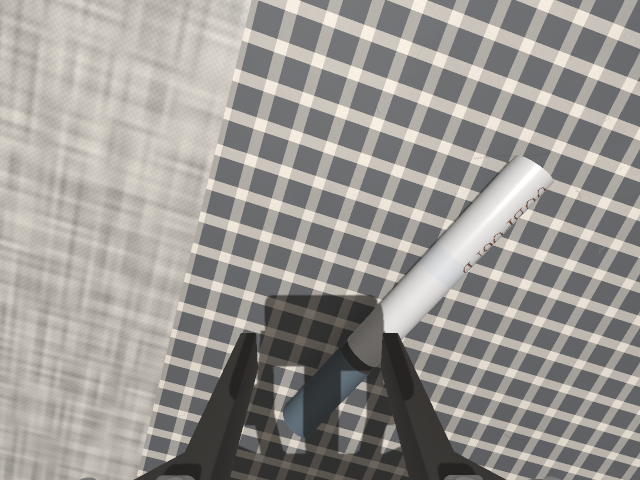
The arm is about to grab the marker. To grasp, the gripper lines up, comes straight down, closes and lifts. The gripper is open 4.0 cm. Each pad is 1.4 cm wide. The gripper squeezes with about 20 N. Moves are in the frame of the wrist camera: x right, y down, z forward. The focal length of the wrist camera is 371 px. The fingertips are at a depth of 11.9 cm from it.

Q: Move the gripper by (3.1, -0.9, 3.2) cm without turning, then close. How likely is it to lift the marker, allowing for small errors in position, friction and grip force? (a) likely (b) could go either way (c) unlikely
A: a
